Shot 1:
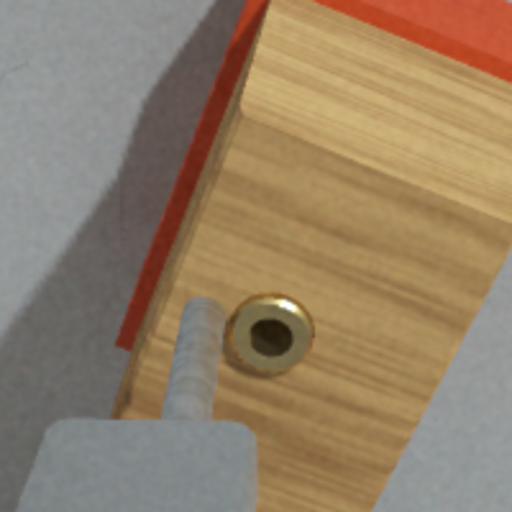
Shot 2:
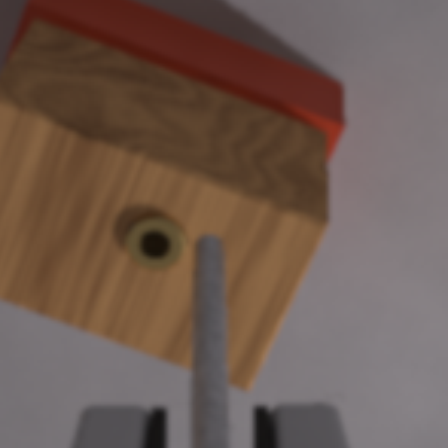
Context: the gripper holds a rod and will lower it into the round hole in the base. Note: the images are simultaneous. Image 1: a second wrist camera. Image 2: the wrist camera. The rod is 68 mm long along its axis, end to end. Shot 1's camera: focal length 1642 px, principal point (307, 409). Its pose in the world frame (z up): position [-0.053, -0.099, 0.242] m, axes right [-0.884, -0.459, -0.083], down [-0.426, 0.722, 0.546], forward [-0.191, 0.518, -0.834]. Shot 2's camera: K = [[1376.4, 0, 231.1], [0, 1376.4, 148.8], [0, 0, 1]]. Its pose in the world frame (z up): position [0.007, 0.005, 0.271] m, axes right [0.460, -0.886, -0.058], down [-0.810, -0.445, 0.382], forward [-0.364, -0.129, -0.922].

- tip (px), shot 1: (203, 316)
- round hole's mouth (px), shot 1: (270, 337)
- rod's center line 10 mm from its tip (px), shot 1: (195, 365)
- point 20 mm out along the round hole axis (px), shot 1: (248, 449)
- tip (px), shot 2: (208, 248)
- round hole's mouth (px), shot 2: (154, 244)
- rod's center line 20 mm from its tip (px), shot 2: (209, 333)
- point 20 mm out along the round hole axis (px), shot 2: (137, 315)
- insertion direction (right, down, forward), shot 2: [0.06, -0.38, 0.92]
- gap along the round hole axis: 11 mm
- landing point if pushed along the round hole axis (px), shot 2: (214, 213)
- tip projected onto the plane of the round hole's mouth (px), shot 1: (218, 262)
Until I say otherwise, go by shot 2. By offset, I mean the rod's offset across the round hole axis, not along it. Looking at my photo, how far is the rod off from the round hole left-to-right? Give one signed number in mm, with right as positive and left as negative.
+7 mm
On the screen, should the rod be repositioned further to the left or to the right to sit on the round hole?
It should be repositioned further to the left.
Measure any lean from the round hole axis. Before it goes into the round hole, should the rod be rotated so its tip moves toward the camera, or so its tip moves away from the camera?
It should be rotated so its tip moves away from the camera.
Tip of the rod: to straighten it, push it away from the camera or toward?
Away
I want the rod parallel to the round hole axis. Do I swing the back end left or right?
left
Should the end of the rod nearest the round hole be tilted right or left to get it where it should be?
right
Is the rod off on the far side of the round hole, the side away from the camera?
No
